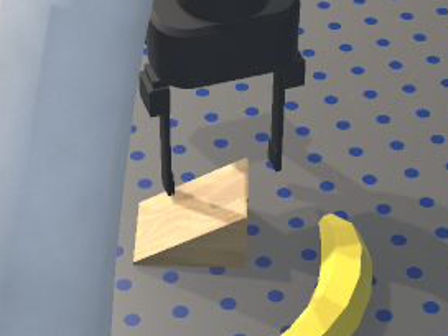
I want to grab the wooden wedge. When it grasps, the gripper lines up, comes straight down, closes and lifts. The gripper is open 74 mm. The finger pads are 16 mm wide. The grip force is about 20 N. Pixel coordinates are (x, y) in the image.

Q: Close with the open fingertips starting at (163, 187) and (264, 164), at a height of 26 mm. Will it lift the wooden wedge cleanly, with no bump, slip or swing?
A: No.
